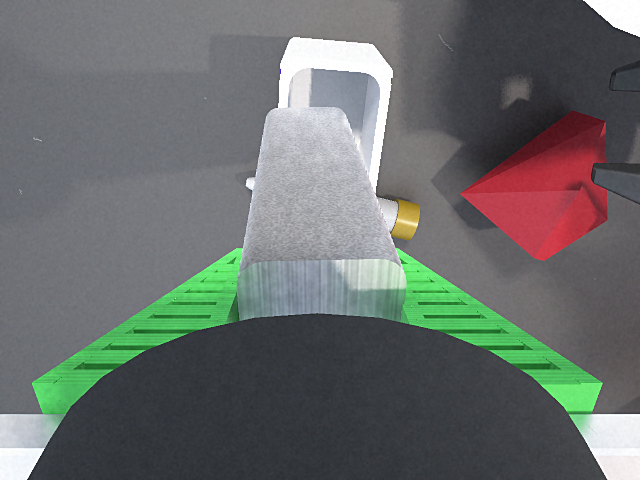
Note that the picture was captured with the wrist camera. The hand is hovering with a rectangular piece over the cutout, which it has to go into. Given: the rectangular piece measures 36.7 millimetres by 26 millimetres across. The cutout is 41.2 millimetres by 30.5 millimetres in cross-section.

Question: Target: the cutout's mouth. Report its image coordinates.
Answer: (330, 133)
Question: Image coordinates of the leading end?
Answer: (306, 163)
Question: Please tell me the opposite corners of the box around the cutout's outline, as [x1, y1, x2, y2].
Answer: [283, 66, 383, 192]
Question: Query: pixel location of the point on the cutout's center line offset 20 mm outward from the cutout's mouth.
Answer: (332, 151)
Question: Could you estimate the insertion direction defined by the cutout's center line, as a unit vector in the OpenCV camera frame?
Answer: [0.00, -0.48, 0.88]
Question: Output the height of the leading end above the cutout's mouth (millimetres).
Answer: 10.4
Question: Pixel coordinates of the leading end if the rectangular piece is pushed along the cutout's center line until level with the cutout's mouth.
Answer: (307, 153)
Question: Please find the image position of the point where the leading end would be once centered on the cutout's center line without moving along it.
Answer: (331, 142)
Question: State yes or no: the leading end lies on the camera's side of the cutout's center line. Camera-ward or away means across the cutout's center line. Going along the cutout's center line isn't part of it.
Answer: No
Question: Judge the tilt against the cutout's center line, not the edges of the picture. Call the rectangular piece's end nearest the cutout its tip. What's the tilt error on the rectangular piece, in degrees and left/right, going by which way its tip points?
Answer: 2.5° left
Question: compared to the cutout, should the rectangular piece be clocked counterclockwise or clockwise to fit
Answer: clockwise
